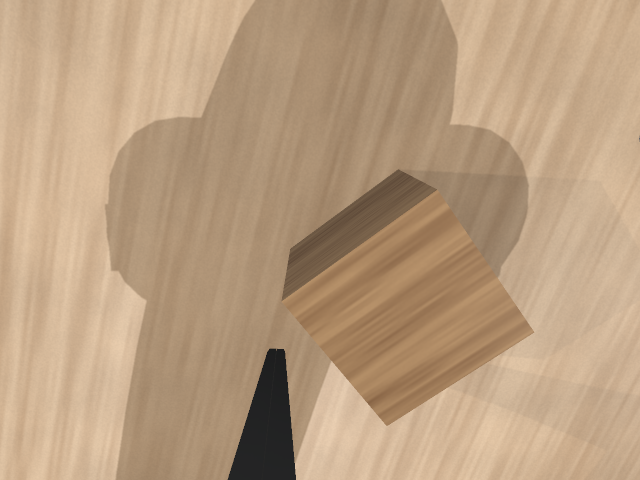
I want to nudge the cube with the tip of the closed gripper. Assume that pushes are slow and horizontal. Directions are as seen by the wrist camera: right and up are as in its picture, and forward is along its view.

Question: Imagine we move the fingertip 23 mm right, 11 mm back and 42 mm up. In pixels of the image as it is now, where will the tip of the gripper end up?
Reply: [345, 226]

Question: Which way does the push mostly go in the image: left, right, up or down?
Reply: up

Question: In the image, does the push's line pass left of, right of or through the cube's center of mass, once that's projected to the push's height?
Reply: Left of it

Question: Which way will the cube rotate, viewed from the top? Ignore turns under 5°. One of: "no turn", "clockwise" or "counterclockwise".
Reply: clockwise

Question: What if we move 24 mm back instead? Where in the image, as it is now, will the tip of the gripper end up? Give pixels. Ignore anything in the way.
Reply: [268, 375]
